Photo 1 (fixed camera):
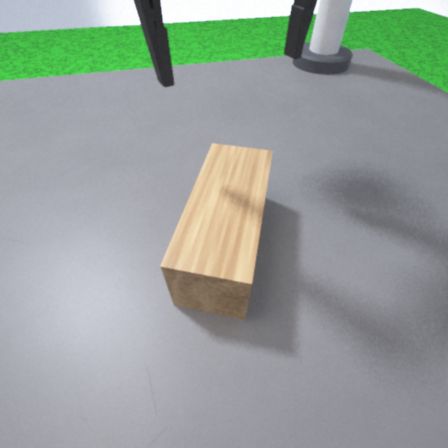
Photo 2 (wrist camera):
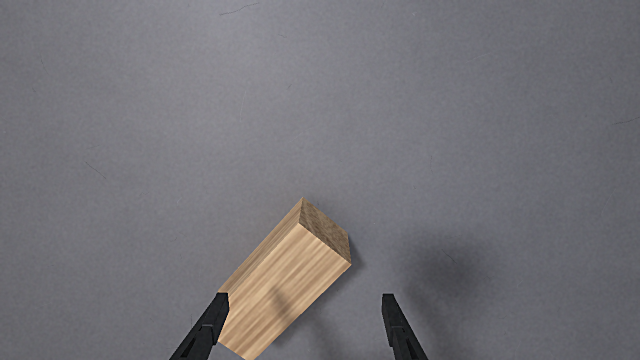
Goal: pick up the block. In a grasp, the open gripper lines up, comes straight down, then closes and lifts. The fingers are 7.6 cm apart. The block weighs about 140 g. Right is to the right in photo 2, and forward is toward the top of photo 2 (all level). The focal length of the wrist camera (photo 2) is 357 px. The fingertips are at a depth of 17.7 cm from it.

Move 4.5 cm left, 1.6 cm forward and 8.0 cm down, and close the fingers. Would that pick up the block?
No.

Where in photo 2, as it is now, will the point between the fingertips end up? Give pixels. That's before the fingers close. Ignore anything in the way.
(246, 210)

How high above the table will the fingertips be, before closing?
2.3 cm

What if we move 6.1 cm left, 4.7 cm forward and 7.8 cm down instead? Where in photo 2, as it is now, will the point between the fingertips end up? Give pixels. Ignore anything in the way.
(218, 167)

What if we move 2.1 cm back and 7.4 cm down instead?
(311, 261)

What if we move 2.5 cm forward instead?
(304, 258)

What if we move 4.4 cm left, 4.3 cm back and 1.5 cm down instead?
(231, 348)
